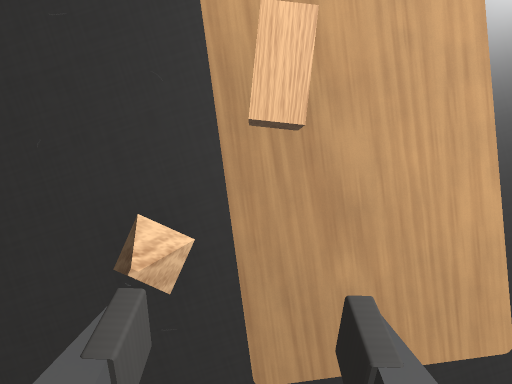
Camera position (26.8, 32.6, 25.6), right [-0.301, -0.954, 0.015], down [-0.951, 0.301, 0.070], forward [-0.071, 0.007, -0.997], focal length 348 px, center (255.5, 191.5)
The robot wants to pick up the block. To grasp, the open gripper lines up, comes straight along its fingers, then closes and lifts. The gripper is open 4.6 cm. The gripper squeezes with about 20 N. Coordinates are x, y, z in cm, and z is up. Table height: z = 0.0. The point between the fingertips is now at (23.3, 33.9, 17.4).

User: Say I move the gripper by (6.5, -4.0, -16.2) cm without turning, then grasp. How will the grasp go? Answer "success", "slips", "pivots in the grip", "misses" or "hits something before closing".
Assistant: success

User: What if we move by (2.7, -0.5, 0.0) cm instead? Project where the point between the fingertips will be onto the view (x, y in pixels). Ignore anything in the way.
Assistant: (232, 209)

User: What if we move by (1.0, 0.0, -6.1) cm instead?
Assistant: (240, 234)
